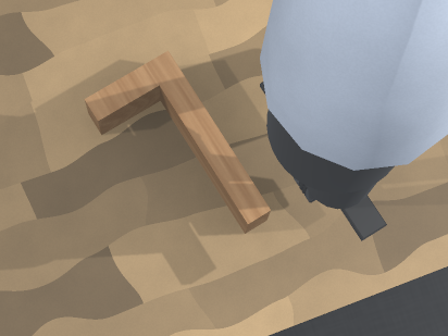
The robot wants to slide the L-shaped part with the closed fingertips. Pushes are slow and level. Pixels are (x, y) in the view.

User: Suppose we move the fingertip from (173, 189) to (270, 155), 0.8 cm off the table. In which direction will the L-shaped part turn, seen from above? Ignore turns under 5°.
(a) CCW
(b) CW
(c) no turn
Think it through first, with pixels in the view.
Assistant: In the view, it goes mostly right.
The center of mass is at (184, 131).
The push's line passes below the center of mass.
Pushing right, below the center of mass, turns it counterclockwise.
Answer: a
